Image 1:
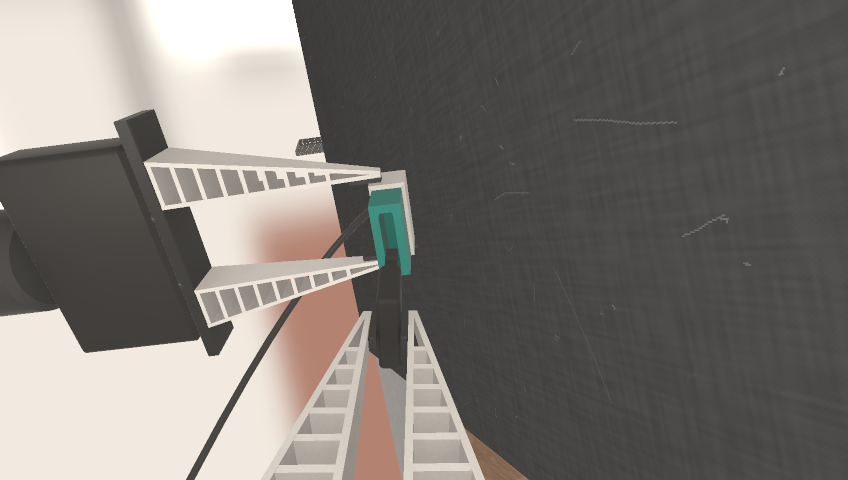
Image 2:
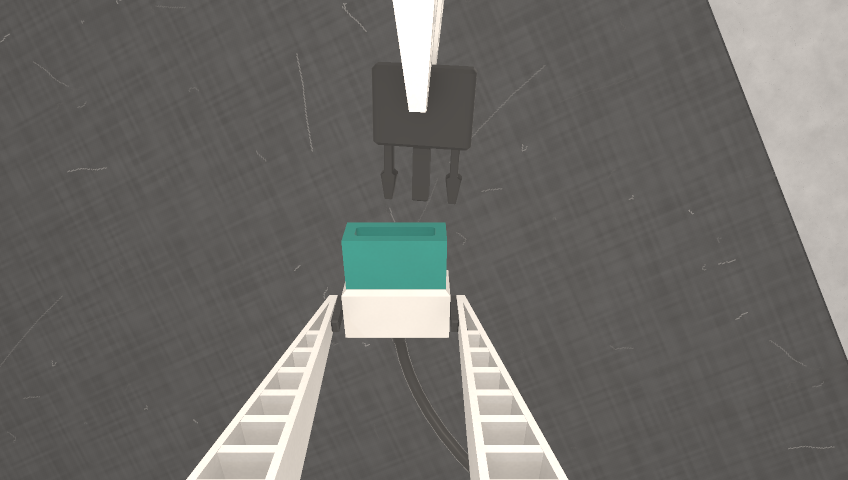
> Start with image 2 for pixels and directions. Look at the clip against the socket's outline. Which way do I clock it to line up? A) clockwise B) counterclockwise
B
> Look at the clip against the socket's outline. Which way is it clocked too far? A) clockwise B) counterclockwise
A
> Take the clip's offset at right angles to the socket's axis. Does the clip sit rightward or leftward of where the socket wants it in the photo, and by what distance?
Rightward, 8 mm
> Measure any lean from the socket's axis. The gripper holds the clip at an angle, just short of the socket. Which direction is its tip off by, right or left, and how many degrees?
Left, 1.9 degrees
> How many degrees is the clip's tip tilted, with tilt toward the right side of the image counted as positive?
-1.9°
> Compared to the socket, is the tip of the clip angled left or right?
Left.
